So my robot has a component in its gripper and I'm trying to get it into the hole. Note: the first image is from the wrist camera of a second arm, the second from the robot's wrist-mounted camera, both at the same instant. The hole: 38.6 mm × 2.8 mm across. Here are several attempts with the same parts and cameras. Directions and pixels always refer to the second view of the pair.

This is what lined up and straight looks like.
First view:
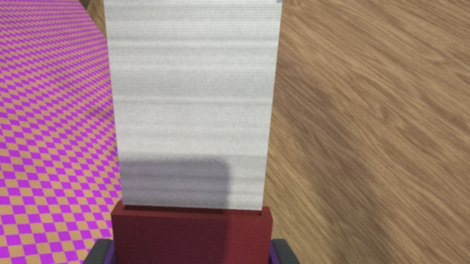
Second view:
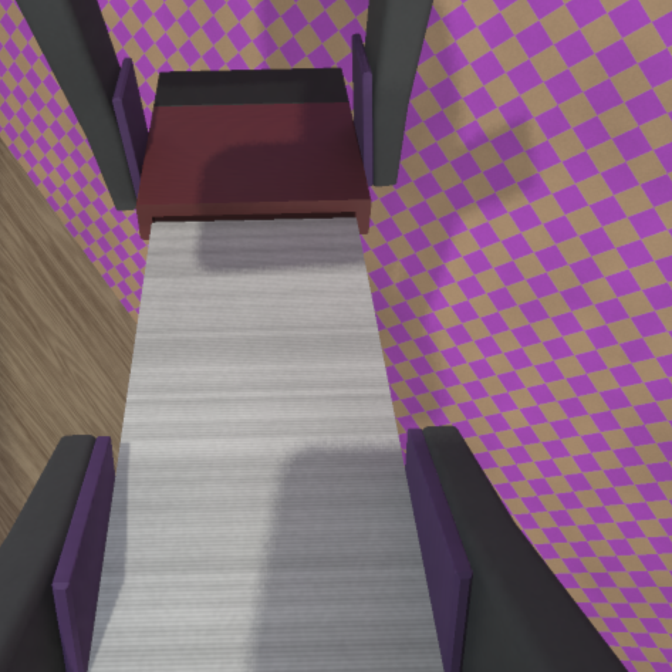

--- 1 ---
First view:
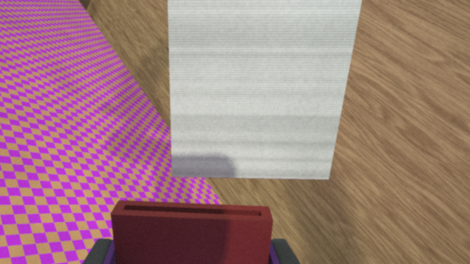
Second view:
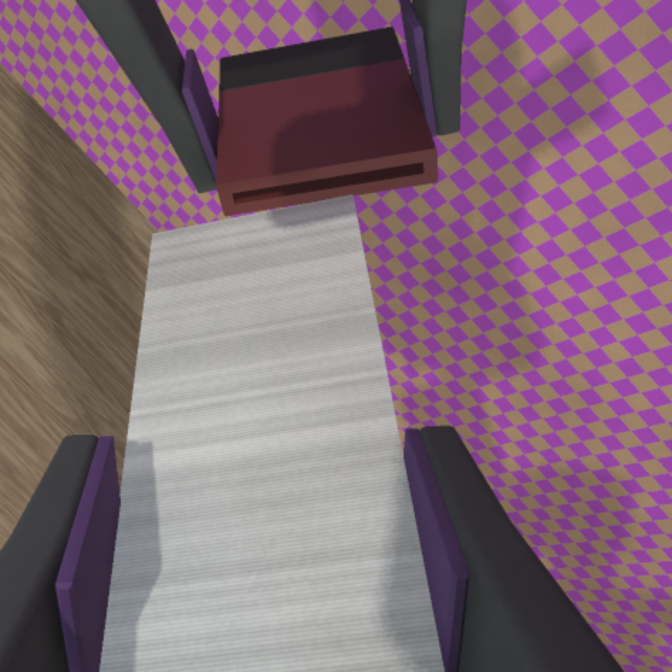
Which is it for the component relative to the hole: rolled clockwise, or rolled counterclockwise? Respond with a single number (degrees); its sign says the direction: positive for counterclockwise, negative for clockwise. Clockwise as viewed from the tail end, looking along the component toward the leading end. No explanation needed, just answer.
2
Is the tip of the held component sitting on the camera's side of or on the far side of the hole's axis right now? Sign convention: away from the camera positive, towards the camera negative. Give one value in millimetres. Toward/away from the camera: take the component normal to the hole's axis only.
-3
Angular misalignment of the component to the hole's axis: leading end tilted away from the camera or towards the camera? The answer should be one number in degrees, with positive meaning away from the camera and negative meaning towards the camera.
0
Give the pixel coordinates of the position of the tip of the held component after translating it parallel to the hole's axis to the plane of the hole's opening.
(251,179)
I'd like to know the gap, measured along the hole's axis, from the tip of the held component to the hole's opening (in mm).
13 mm

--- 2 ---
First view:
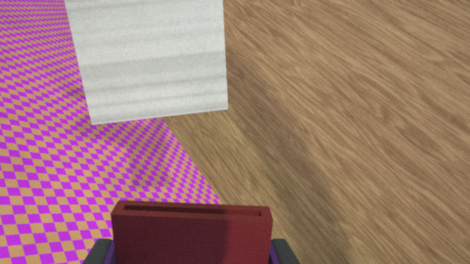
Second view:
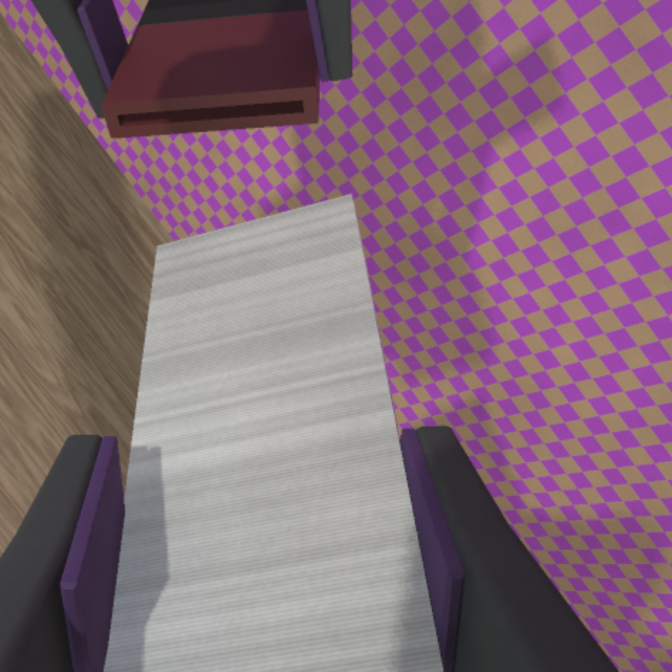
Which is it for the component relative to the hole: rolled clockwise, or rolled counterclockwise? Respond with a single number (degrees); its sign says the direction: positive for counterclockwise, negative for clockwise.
10
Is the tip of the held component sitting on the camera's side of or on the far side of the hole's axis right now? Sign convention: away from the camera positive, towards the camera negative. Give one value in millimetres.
7
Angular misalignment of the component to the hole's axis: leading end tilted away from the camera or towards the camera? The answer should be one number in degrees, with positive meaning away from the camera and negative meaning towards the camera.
2
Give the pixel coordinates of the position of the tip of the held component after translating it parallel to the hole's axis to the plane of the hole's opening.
(262,154)
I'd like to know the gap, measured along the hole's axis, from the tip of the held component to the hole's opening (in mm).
24 mm
